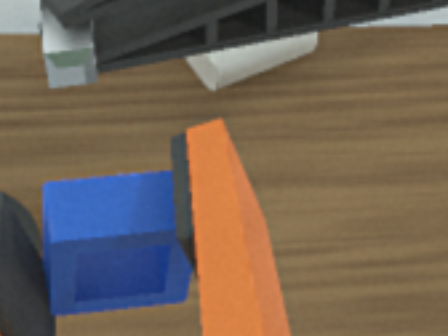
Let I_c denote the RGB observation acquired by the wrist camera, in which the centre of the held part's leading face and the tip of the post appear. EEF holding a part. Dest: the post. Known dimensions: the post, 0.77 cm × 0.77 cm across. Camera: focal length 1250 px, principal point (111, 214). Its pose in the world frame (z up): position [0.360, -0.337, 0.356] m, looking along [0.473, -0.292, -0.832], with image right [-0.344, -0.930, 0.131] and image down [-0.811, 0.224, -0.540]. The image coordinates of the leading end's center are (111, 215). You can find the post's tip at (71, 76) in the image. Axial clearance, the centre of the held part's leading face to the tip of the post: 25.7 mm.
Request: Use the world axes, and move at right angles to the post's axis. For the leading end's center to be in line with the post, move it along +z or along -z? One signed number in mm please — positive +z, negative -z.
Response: 2.5
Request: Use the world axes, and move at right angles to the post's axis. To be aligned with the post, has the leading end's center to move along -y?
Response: no
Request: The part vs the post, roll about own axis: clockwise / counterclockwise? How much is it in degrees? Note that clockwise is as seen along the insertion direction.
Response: 7° clockwise
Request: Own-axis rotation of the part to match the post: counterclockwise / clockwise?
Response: counterclockwise
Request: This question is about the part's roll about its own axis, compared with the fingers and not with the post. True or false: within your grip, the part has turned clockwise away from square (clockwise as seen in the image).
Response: True
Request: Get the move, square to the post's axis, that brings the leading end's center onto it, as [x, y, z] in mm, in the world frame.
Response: [1.5, 4.1, 2.5]
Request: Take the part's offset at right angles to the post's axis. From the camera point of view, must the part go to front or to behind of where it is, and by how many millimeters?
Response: To front, 3.2 mm
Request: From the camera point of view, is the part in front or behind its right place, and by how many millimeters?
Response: Behind, 3.2 mm
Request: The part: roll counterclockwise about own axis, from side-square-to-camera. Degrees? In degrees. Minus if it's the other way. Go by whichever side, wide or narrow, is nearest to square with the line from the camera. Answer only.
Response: -8
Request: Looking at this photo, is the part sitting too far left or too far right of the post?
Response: It's sitting too far right.
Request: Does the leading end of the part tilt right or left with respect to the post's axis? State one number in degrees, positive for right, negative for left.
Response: -4
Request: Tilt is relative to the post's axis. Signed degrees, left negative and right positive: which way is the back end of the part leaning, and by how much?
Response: +4°
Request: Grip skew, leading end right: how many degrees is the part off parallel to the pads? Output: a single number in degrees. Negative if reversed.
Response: -2
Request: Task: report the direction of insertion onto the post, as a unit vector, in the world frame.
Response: [0.95, -0.28, -0.11]
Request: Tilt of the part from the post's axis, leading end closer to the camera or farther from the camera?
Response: closer
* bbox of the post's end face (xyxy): [57, 65, 86, 86]
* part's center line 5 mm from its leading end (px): (116, 244)
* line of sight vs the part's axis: 57°
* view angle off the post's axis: 45°
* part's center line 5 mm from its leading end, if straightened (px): (114, 242)
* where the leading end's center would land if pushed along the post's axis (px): (98, 88)
